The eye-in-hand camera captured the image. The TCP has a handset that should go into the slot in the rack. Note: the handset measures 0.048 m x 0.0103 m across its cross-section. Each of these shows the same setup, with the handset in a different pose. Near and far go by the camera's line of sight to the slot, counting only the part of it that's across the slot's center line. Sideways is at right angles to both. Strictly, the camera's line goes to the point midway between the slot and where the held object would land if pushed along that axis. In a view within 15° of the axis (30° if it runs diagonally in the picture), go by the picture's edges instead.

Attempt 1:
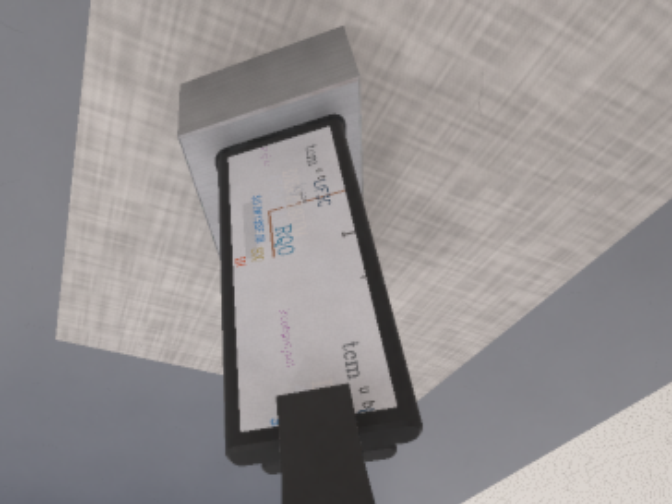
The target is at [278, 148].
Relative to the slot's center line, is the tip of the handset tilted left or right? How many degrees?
0.0°
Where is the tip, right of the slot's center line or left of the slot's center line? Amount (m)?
0.0000 m
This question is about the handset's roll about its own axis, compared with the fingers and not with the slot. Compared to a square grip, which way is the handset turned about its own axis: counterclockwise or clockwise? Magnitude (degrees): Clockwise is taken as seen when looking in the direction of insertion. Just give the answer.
0.0°
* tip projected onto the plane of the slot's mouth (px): [278, 148]

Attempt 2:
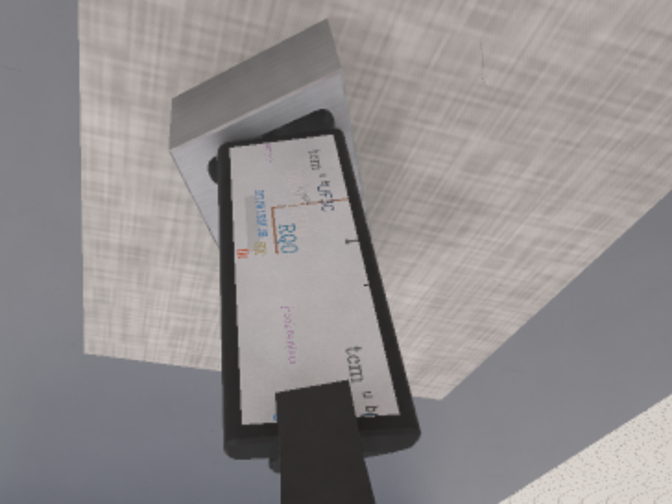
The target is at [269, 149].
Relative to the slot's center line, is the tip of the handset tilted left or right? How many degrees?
0.0°
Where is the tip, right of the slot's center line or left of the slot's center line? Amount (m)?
right, 0.0041 m
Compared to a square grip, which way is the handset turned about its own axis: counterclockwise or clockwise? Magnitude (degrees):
clockwise, 10.0°
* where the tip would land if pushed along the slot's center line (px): [279, 146]

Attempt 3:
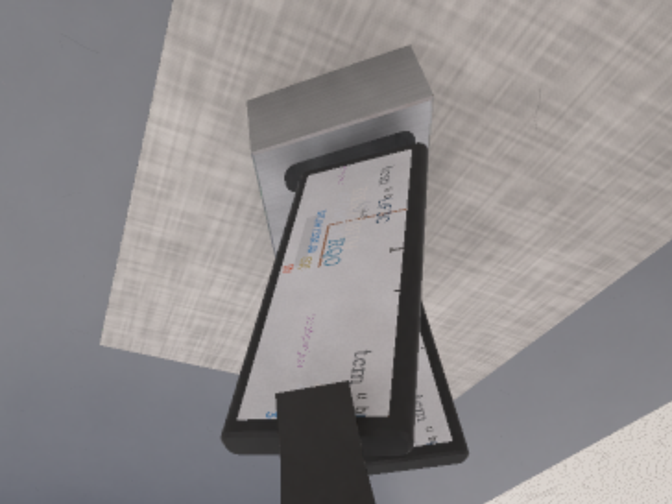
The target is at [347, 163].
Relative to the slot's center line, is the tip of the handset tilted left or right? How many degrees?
right, 12.5°
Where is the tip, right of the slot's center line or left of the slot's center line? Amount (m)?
right, 0.0040 m
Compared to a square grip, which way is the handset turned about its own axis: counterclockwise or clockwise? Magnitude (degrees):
counterclockwise, 6.7°
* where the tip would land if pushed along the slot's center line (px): [358, 160]

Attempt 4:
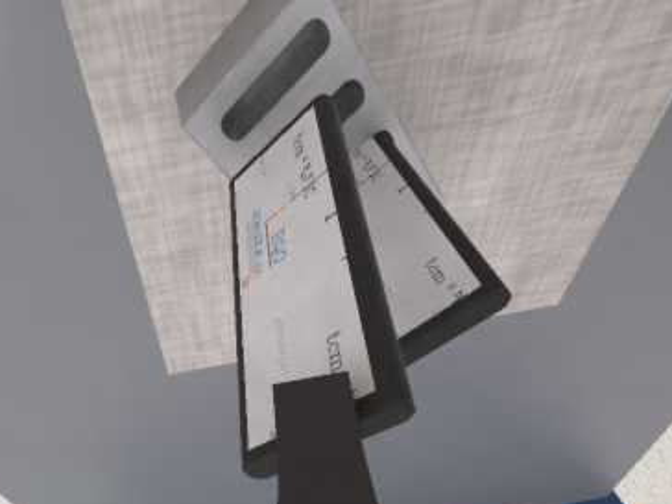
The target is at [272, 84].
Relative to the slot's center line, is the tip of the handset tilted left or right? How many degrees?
right, 8.8°
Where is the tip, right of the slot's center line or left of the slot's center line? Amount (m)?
left, 0.0081 m
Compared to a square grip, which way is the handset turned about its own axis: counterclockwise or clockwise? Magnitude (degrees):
counterclockwise, 29.0°
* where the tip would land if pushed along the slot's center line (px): [267, 122]

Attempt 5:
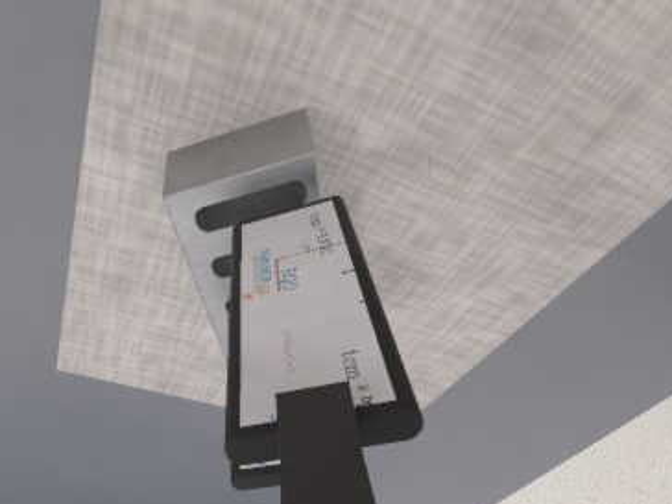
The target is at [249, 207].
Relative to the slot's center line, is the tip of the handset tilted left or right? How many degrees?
right, 0.4°
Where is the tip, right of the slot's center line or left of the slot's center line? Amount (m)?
right, 0.0155 m
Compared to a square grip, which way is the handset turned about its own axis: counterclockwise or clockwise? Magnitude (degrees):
clockwise, 0.1°
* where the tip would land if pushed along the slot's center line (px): [285, 206]

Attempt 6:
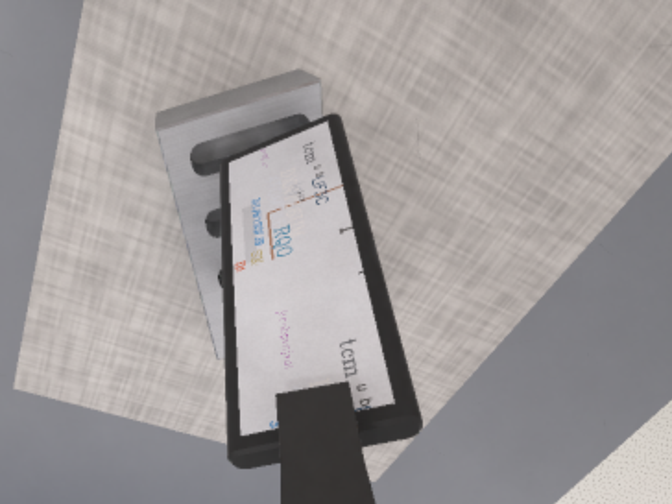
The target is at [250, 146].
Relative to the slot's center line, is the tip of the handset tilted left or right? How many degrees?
right, 3.8°
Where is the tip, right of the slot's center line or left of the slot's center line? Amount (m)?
right, 0.0086 m
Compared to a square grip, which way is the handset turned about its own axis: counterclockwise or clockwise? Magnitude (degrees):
counterclockwise, 6.0°
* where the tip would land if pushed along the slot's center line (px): [271, 139]
